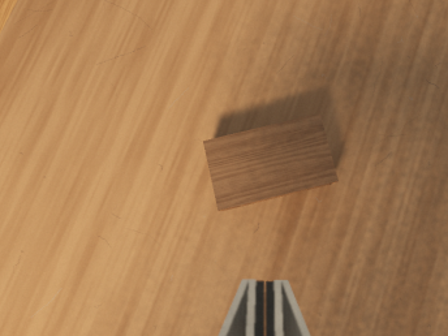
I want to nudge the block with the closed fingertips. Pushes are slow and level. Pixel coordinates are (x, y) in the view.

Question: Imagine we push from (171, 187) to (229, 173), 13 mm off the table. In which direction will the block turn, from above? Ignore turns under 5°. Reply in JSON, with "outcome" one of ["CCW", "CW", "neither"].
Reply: {"outcome": "neither"}

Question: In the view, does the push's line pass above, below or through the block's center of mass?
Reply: Through it

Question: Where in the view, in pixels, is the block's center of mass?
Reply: (269, 163)
